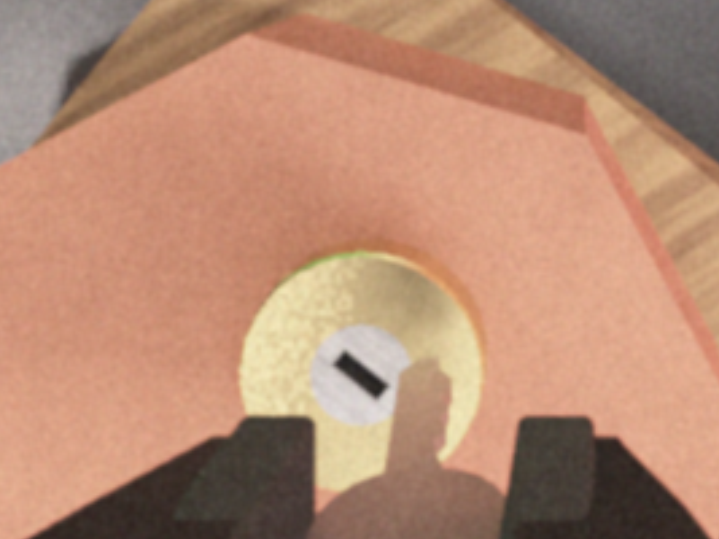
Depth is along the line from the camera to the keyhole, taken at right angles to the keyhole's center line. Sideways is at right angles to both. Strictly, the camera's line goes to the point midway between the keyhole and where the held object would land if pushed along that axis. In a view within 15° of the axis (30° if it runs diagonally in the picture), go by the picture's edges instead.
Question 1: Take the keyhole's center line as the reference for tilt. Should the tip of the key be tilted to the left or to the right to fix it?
The tip should be tilted to the right.

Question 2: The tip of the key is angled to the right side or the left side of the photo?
It is angled to the left side.

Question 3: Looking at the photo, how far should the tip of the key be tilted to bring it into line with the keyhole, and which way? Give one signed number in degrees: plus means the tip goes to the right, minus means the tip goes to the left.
6°

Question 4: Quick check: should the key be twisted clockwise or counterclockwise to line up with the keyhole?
clockwise

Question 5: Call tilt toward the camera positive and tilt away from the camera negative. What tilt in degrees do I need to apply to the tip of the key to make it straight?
-2°

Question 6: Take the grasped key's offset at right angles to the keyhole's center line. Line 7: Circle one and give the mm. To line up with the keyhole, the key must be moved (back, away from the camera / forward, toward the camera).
Back, away from the camera, 7.3 mm

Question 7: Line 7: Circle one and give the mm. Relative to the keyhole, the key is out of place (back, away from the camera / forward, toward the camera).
Forward, toward the camera, 7.3 mm

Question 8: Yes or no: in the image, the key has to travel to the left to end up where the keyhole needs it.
Yes

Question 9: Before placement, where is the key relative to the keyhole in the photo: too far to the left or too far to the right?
It's too far to the right.
